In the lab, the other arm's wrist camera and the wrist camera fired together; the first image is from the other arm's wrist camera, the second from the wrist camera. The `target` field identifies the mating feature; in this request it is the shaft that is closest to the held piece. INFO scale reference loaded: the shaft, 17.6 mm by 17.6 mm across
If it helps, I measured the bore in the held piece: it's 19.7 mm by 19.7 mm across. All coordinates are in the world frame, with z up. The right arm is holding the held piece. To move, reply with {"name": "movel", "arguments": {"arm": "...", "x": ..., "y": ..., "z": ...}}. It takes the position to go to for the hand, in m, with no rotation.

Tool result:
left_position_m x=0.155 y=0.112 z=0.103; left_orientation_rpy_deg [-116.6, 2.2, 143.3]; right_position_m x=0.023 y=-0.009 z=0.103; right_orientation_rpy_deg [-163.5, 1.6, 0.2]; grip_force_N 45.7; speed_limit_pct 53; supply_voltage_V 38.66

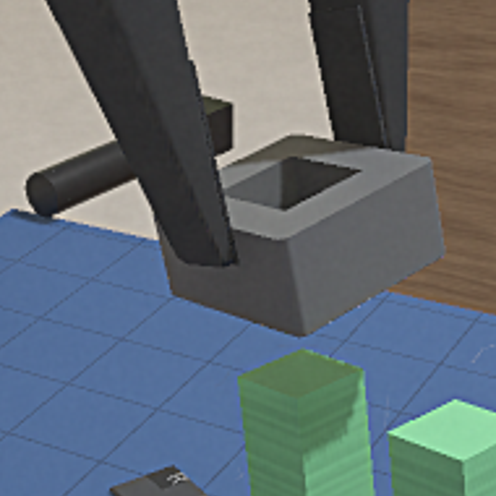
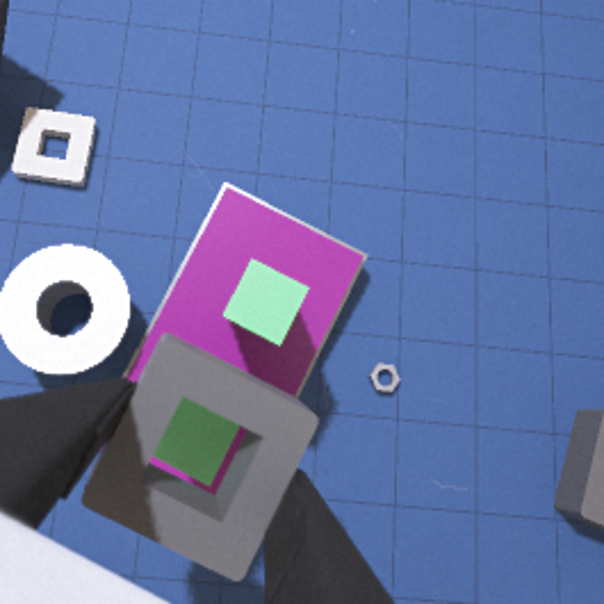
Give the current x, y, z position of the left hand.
x=0.155 y=0.112 z=0.103

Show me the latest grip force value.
45.7 N
